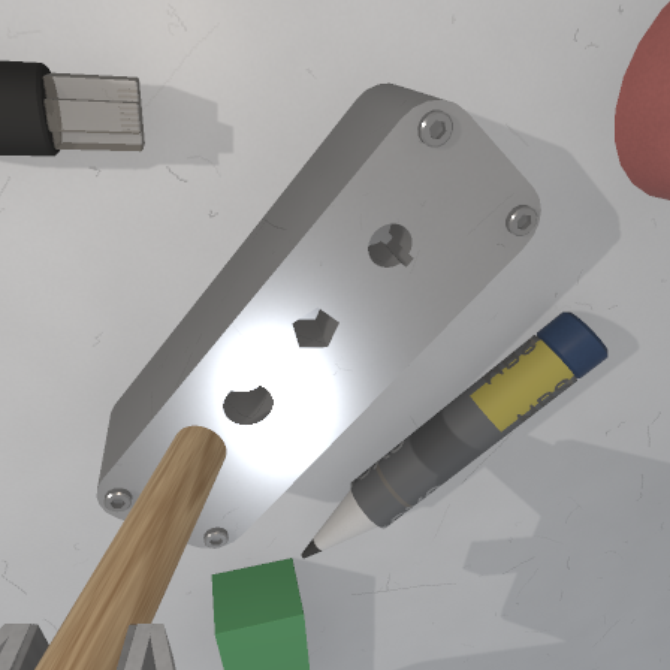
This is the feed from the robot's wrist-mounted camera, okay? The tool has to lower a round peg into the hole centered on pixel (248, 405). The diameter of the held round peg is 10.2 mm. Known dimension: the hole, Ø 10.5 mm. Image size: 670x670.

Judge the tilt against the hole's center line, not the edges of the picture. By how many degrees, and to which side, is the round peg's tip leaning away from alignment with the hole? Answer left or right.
20 degrees, right
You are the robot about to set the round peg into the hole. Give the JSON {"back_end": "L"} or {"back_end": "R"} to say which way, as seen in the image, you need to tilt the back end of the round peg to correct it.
{"back_end": "R"}
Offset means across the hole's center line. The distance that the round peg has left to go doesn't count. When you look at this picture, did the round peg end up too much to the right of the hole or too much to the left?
left
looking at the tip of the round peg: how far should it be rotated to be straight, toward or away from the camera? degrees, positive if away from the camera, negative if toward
-3°
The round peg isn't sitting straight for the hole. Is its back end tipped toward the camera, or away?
Toward
